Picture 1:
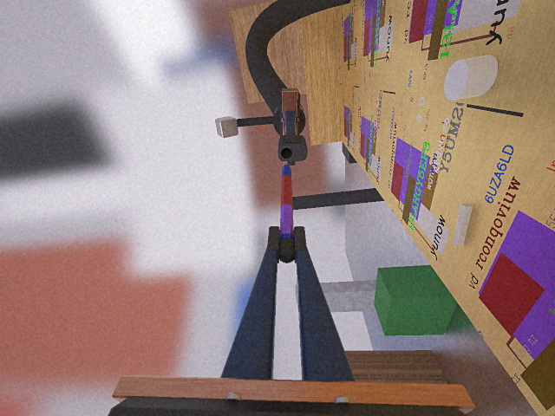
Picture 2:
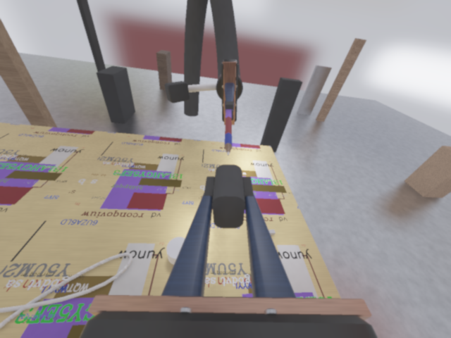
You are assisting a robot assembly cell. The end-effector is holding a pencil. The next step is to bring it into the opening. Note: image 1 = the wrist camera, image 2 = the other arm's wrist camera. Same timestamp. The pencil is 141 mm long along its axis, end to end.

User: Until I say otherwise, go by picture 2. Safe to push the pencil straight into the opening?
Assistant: Yes. It's lined up and straight, so push it straight in.
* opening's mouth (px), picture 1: (286,153)
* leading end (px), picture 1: (286,161)
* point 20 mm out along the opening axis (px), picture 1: (286,159)
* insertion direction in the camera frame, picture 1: [0.03, -0.58, 0.82]
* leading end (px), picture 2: (228,155)
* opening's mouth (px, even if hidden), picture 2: (229,173)
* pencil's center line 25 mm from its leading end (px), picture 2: (228,142)
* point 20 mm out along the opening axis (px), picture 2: (229,160)
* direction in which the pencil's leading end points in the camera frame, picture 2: [-0.01, 0.61, -0.79]
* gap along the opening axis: 28 mm
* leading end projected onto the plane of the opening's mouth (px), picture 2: (228,173)
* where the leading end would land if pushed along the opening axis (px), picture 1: (286,152)
